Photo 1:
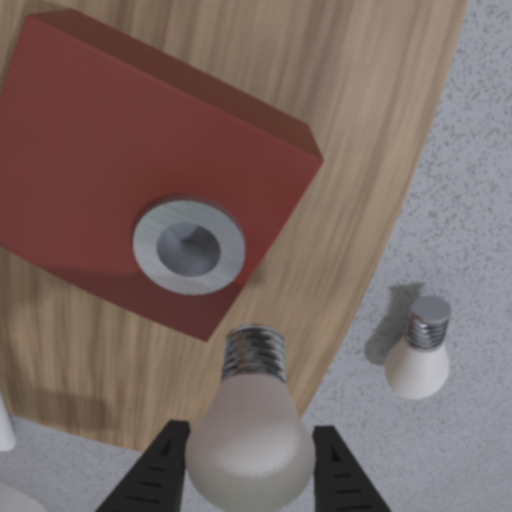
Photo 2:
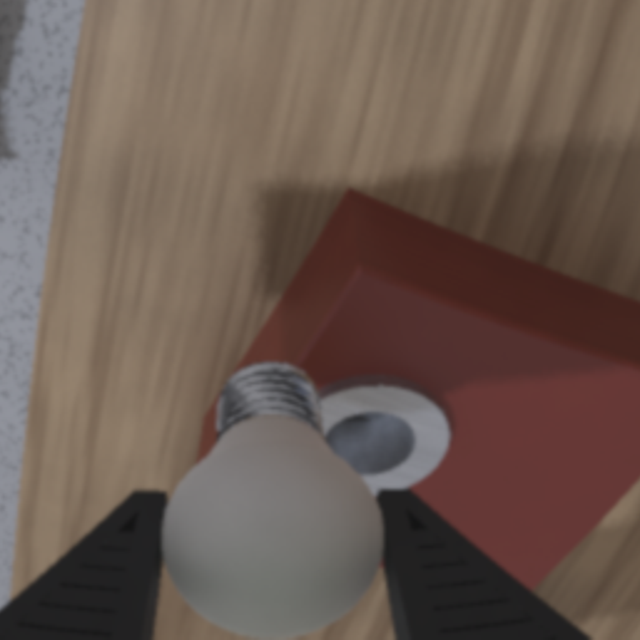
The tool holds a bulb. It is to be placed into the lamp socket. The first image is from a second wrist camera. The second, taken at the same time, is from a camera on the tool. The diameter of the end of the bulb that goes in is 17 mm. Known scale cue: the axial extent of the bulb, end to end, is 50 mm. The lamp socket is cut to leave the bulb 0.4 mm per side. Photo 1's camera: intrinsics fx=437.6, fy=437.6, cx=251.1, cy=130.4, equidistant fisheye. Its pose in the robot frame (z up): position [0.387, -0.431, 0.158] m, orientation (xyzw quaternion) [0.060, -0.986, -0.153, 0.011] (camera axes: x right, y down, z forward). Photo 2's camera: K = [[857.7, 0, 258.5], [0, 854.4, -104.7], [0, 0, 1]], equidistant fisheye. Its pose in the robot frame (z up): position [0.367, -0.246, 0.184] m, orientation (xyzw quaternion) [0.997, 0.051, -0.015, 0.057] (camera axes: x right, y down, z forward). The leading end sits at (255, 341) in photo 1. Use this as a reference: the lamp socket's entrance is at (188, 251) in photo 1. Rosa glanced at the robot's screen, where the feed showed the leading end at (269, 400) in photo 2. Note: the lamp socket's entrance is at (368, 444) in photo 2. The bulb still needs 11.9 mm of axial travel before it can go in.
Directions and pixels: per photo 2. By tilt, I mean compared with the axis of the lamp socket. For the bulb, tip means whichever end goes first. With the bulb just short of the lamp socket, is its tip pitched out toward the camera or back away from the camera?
Back away from the camera
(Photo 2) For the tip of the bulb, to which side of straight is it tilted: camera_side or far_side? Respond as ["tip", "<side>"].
["tip", "far_side"]
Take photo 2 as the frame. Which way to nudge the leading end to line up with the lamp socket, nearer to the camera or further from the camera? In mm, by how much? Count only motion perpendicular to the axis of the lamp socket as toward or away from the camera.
23.2 mm further
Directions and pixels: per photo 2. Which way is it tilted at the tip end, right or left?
left
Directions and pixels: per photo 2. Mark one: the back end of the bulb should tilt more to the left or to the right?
left
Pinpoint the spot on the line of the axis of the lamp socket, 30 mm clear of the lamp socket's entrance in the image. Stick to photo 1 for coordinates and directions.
(171, 325)
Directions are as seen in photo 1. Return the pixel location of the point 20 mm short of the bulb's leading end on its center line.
(252, 402)
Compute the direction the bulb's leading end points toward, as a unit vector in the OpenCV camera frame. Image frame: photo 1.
[0.04, -0.41, 0.91]
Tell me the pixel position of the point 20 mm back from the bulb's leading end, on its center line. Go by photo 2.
(271, 471)
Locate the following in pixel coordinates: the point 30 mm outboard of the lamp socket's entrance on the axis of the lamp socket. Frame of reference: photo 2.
(381, 559)
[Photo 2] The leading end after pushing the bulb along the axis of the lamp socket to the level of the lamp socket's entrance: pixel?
(271, 358)
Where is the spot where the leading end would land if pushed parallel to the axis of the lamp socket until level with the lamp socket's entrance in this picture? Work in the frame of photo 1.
(254, 313)
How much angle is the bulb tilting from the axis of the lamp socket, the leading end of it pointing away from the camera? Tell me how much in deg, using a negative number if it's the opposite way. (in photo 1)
-7
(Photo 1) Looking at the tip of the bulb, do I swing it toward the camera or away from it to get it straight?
Away
